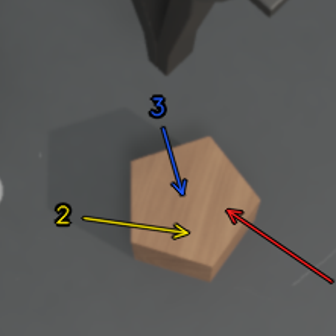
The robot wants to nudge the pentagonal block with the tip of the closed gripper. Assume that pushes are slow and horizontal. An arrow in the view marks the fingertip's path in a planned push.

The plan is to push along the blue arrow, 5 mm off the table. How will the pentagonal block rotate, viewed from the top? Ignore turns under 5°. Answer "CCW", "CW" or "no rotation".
no rotation

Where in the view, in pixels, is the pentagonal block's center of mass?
(188, 211)

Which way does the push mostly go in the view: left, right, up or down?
down

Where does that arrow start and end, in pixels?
From (163, 128) to (182, 194)
